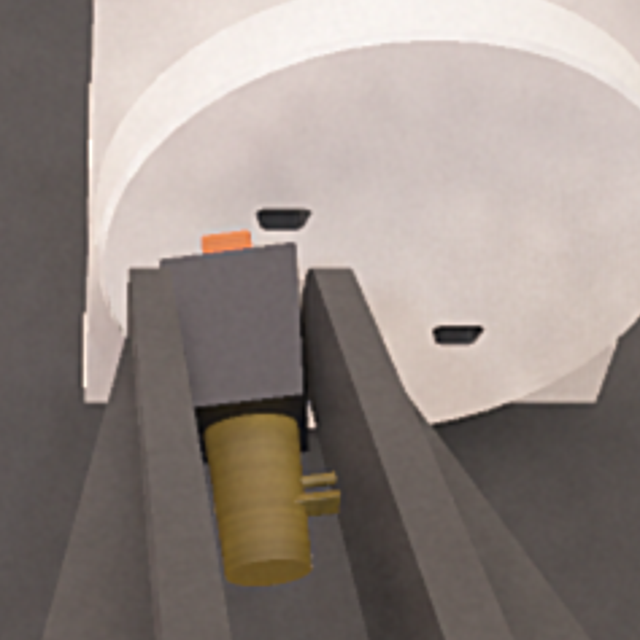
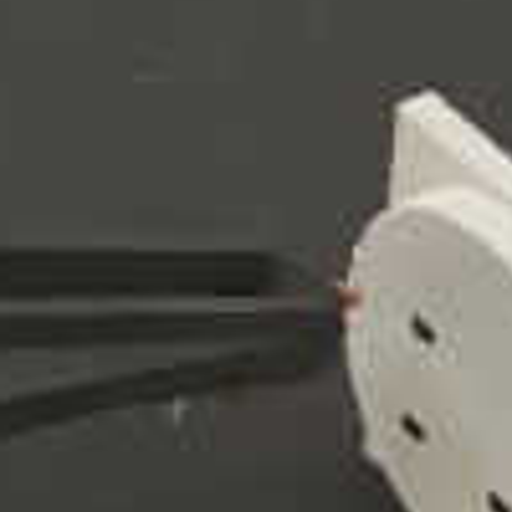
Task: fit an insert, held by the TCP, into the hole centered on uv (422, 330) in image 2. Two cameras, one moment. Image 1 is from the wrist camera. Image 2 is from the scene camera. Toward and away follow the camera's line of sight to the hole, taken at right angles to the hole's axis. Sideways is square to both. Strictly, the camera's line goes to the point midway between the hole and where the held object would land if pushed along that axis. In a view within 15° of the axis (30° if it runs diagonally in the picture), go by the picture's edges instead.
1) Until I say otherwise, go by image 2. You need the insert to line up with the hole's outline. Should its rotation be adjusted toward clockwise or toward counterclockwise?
It should be adjusted toward clockwise.
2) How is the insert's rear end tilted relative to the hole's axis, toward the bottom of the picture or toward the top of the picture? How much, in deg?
up, 5.0°
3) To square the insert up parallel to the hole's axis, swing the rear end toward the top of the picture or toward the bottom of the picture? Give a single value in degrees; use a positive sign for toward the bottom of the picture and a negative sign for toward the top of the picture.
5.0
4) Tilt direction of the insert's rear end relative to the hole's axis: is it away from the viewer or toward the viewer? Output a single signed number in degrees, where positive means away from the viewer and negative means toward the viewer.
-5.4
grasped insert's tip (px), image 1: x=226, y=241
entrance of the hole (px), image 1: x=282, y=220
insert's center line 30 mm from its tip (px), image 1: x=262, y=521
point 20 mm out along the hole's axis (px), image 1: x=307, y=402
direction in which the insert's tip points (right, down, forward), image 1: [0.00, -0.60, 0.80]
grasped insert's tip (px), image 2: x=352, y=293
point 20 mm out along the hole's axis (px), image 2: x=299, y=389
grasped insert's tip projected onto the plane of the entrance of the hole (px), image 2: x=397, y=272
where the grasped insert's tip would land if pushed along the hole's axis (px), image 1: x=219, y=177
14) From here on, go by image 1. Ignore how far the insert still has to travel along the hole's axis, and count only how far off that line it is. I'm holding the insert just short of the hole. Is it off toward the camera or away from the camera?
It's off toward the camera.
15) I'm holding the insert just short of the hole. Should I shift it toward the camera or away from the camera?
I should shift it away from the camera.
